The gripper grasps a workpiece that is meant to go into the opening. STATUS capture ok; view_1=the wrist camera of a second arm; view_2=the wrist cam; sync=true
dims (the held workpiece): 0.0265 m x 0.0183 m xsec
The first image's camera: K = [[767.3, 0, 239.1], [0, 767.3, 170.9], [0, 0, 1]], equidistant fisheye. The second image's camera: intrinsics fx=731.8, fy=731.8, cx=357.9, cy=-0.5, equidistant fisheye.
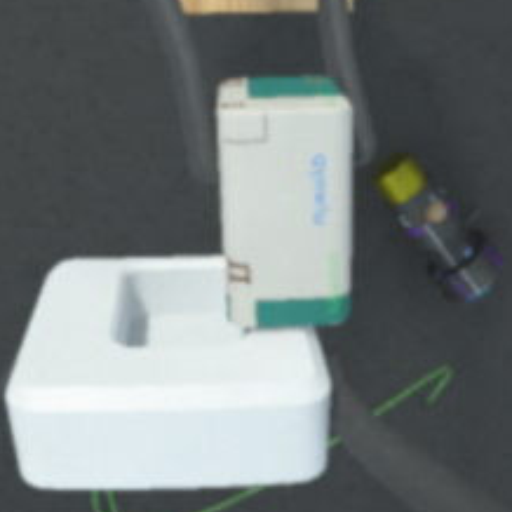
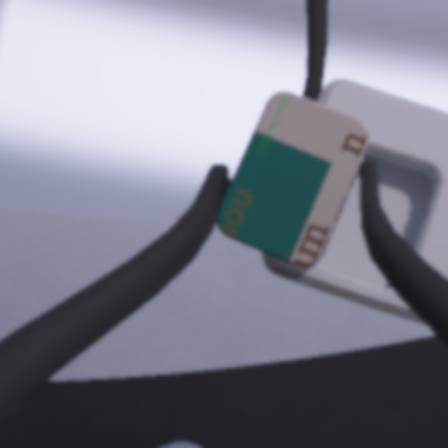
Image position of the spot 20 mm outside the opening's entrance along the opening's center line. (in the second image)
x=385, y=206

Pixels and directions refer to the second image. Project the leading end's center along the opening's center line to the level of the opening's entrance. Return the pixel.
x=300, y=194

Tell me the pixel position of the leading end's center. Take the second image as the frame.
x=300, y=194

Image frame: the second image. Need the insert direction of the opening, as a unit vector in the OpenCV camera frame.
[-0.02, 0.38, 0.92]

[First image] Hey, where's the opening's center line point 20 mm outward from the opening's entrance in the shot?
x=175, y=181

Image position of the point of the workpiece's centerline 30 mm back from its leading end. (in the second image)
x=293, y=179

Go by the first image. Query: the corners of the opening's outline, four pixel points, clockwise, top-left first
x=126, y=265, x=235, y=261, x=246, y=341, x=113, y=345

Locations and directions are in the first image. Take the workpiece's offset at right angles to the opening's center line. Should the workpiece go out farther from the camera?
No

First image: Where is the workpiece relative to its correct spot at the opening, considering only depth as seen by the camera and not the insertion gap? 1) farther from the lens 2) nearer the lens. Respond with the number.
1

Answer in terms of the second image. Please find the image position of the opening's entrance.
x=379, y=217

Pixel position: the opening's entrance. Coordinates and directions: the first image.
x=180, y=299

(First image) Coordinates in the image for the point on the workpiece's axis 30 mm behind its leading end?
x=281, y=106

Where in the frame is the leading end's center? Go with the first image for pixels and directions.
x=284, y=289

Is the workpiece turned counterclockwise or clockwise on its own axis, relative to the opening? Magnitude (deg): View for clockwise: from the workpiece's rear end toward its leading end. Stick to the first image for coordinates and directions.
clockwise, 3 degrees

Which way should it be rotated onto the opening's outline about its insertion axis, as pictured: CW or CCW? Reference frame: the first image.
CCW

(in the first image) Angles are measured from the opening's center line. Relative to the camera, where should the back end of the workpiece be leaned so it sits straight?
Toward the camera

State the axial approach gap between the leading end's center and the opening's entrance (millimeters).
1 mm

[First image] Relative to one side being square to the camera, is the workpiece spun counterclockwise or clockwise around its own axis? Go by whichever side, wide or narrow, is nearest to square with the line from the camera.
counterclockwise

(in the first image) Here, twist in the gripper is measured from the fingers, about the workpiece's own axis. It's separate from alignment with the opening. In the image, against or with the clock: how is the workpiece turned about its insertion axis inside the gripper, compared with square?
with the clock

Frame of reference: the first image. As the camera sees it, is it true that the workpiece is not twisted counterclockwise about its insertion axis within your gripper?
Yes

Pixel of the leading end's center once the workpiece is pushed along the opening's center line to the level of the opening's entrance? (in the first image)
x=284, y=293

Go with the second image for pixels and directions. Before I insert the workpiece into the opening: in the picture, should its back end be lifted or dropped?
Lifted

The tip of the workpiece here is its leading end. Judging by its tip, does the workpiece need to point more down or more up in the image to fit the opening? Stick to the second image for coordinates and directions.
down

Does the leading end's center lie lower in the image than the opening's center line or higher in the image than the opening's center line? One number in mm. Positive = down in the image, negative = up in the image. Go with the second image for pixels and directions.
-5

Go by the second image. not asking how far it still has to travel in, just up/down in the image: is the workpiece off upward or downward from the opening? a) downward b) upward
b
